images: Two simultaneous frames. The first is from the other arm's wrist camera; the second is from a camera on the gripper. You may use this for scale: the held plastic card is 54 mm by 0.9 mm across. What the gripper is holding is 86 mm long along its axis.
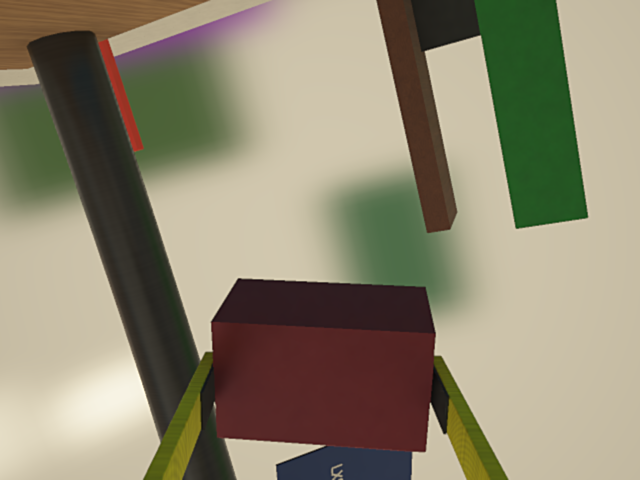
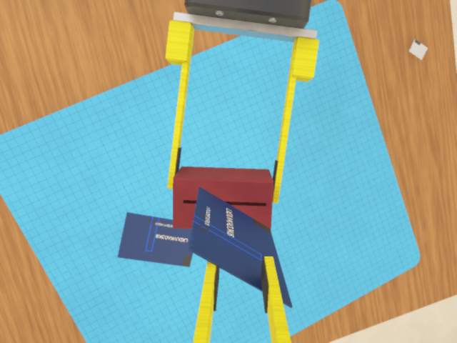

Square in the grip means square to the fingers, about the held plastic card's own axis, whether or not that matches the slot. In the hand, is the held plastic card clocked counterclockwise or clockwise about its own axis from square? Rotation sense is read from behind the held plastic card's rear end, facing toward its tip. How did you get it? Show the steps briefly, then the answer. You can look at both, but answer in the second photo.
Across its tip, its midline runs from (201, 188) to (267, 227)
Square in the fingers, that would run from (195, 207) to (274, 209)
So it's rolled about 31° clockwise
=> Clockwise
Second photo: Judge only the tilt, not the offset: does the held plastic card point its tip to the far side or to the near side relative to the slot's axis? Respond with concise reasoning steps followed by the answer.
If it were straight, the held plastic card would be seen about 17° from end-on
It's seen about 21° from end-on
Its rear end leans 21 - 17 = 4° to the far side, so its tip points to the near side
=> Near side
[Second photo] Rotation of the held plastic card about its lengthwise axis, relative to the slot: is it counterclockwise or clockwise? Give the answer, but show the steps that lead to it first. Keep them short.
Across its tip, its midline runs from (201, 188) to (267, 227)
Matched to the slot, that would run from (195, 207) to (274, 209)
So it's rolled about 31° clockwise
=> Clockwise
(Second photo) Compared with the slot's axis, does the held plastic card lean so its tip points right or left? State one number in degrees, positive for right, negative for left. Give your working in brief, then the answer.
Tip at (235, 208)
50 mm back along its center line: (238, 242)
If it were straight, that would be at (234, 235)
The difference has a component of 4.3 px right
At about 1.92 px/mm, that's 4.3 / 1.92 = 2.2 mm
Its rear end leans asin(2.2 / 50) = 3° that way, so its tip points left
=> -3
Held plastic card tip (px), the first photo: (348, 437)
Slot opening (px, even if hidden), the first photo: (328, 417)
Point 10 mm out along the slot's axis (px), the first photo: (328, 441)
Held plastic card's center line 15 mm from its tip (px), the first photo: (348, 470)
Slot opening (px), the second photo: (224, 203)
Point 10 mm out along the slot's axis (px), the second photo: (224, 207)
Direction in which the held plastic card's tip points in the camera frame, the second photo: [-0.02, -0.27, 0.96]
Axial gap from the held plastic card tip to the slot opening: 8.3 mm
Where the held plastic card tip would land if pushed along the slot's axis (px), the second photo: (235, 204)
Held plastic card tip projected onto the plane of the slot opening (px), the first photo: (348, 417)
